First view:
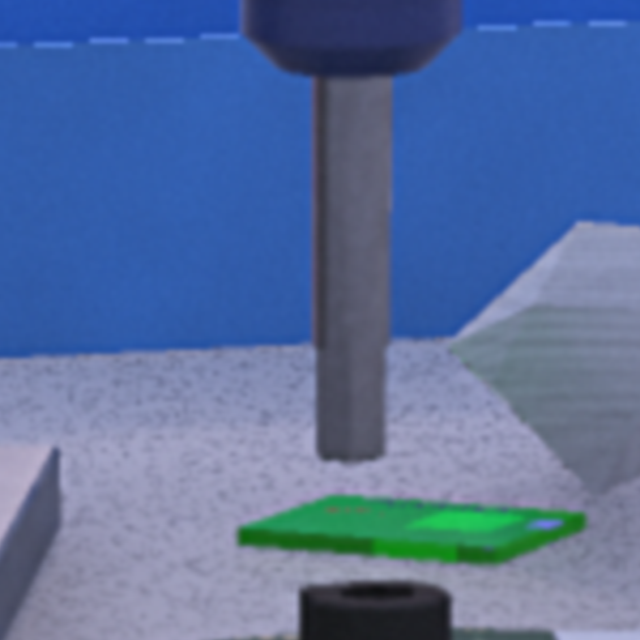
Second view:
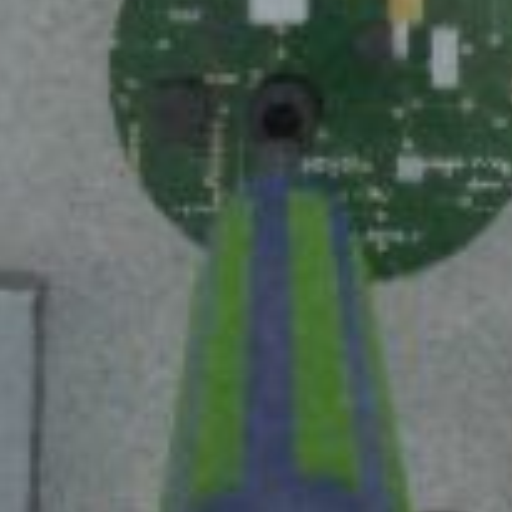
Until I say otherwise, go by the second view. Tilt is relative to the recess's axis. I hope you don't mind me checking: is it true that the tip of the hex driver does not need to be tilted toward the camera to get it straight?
No
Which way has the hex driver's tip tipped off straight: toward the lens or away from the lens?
Away from the lens, by 2°.
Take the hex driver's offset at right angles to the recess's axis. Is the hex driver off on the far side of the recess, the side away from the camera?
Yes
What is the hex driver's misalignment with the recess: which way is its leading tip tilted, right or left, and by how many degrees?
Left, 5 degrees
